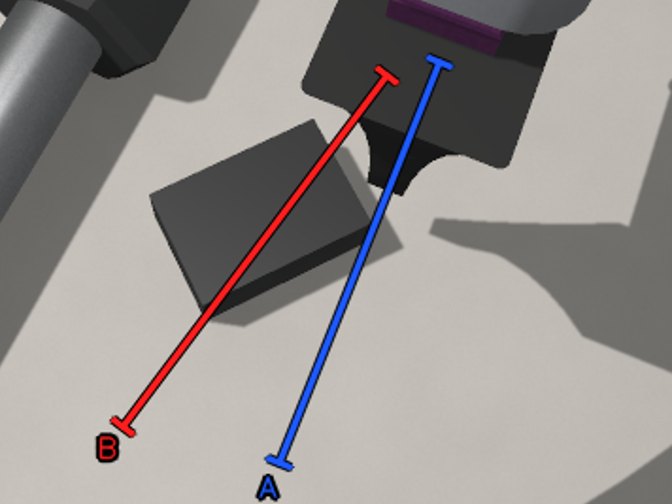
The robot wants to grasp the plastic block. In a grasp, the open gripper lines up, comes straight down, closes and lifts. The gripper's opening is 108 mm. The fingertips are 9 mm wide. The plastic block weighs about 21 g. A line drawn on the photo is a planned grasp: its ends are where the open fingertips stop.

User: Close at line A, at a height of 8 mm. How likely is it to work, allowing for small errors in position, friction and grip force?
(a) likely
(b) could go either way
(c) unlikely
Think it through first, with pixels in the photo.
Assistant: Open fingertips: (279, 462) and (439, 62)
Way in: clear.
The fingers overlap it by 10 mm from their tips.
They only catch its edge, so the first finger pushes it aside.
Answer: c
